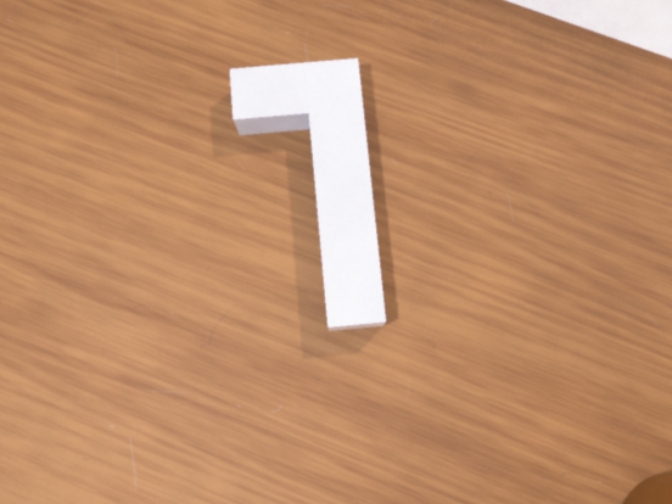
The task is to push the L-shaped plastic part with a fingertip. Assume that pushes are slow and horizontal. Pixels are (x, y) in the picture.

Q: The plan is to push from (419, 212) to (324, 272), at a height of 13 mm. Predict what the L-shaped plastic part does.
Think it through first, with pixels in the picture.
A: In the picture, it goes mostly left.
The center of mass is at (327, 172).
The push's line passes below the center of mass.
Pushing left, below the center of mass, turns it clockwise.
Answer: It slides, and turns clockwise by about 25° (seen from above).
